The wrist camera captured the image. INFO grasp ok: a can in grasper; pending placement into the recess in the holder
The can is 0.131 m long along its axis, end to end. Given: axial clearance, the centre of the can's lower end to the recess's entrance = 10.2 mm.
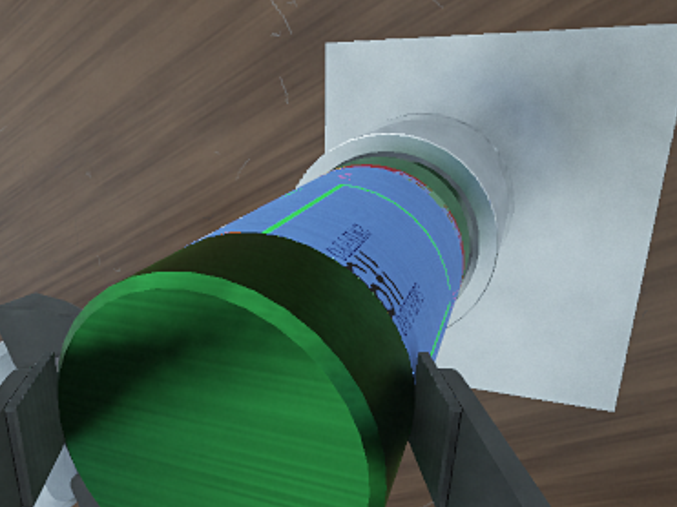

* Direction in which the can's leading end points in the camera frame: [0.40, -0.34, 0.85]
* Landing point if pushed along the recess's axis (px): (385, 236)
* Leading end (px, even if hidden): (378, 244)
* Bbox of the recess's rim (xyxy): [304, 157, 473, 322]

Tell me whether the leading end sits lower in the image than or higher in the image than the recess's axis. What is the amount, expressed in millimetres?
Higher, 3 mm
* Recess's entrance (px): (383, 243)
